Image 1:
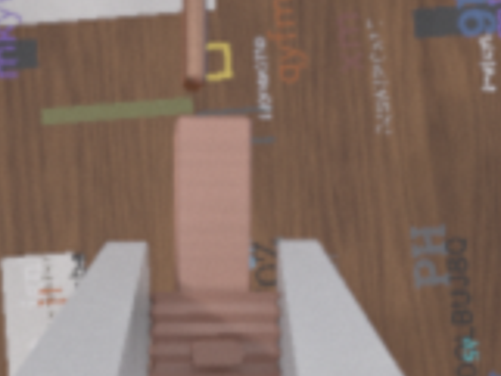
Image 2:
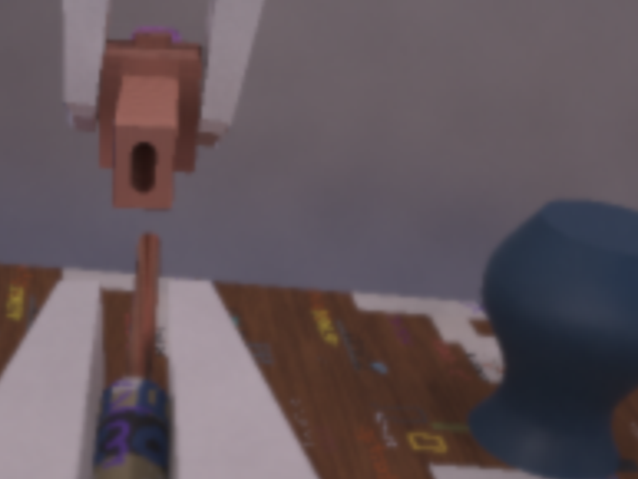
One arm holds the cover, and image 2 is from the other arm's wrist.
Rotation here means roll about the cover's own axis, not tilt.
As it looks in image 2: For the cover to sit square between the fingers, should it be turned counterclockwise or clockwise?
clockwise
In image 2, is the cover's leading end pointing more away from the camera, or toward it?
toward
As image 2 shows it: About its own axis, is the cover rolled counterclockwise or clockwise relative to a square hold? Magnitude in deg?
counterclockwise, 4.8 deg
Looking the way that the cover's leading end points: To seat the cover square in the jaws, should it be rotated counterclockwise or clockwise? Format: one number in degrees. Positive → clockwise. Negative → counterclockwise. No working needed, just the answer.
-4.8
